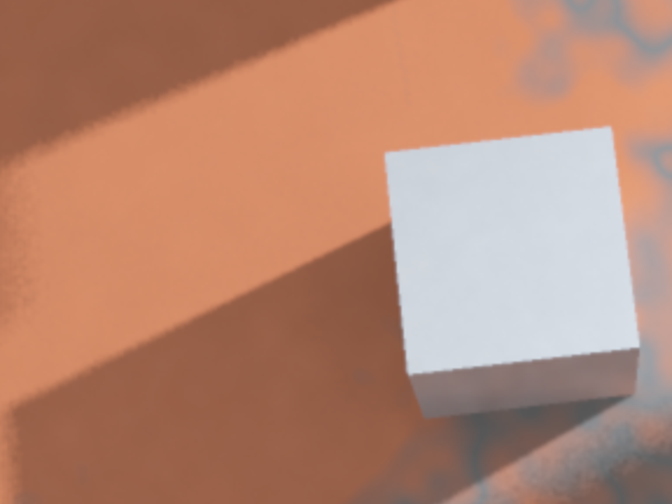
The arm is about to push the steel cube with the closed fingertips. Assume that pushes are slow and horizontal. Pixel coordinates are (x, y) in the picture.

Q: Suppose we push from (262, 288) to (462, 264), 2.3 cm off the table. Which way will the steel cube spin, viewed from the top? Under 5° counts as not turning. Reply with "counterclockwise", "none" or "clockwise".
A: none
